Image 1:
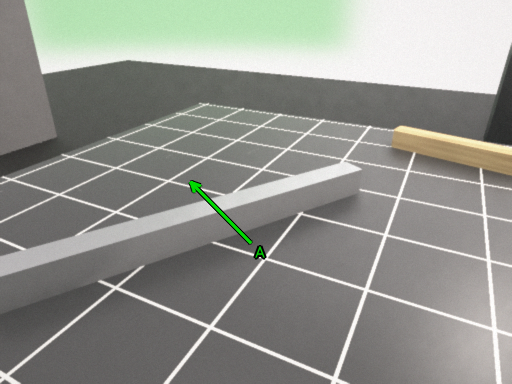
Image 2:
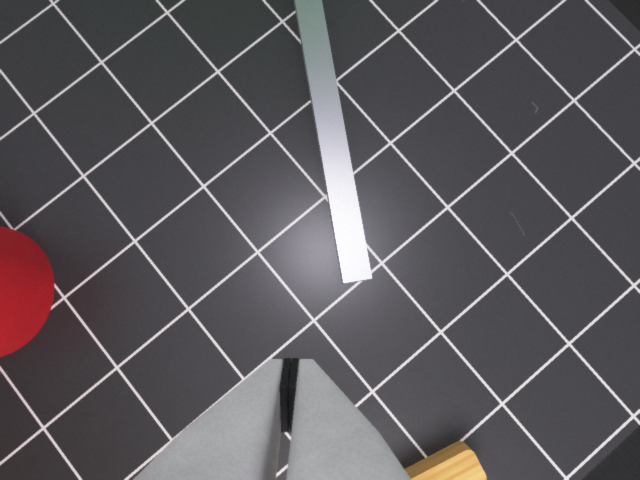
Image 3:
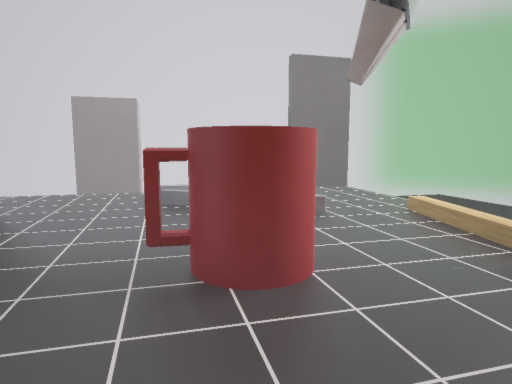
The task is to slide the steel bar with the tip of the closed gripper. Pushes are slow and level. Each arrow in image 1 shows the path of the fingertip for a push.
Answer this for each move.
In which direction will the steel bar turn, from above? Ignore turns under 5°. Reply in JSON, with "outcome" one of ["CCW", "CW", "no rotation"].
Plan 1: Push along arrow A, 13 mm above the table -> {"outcome": "CCW"}
